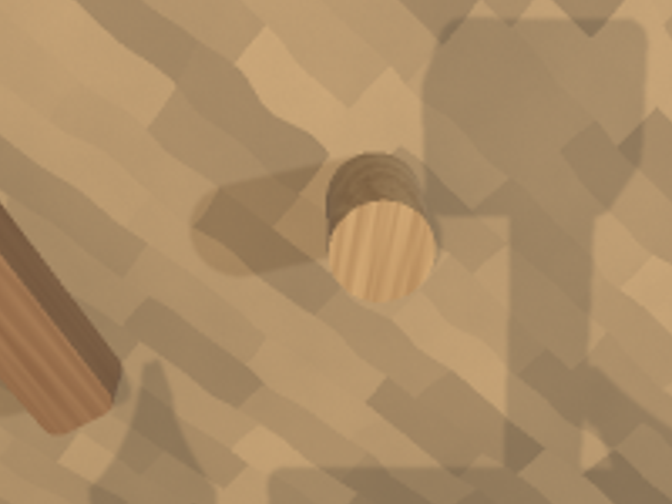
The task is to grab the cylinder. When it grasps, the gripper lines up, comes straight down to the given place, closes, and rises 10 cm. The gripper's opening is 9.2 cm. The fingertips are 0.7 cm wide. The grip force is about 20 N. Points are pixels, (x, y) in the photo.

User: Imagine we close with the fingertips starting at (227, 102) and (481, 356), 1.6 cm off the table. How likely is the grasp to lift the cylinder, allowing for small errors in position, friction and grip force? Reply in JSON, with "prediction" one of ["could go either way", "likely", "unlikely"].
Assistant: {"prediction": "likely"}
